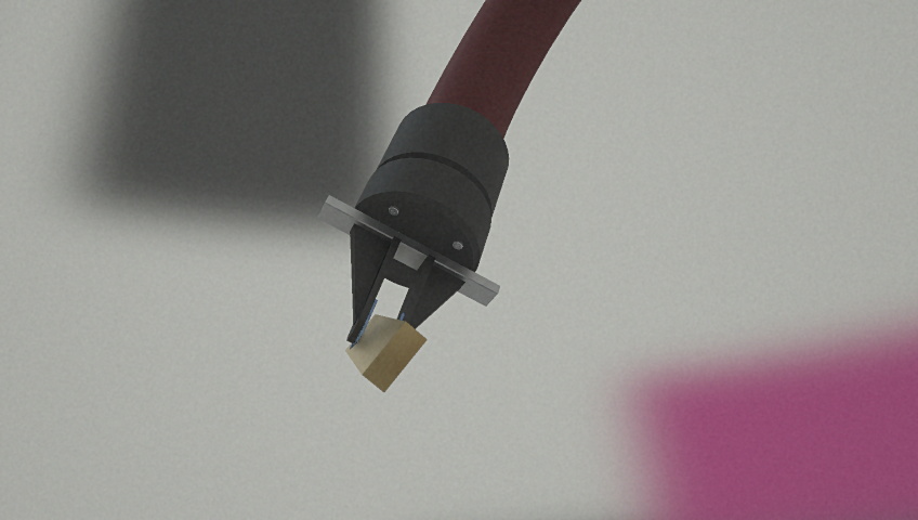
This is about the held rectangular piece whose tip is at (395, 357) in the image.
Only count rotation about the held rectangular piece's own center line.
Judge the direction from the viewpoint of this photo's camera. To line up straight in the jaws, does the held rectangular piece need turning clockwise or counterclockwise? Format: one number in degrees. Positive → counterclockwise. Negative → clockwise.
13
